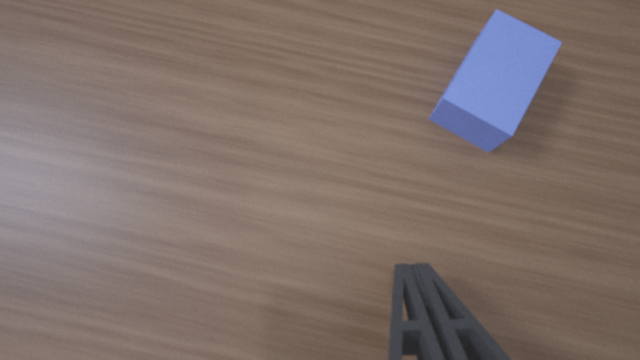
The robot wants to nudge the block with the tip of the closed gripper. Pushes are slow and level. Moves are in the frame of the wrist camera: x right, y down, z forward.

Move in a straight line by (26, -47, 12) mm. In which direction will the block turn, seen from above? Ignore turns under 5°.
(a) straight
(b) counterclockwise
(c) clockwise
a
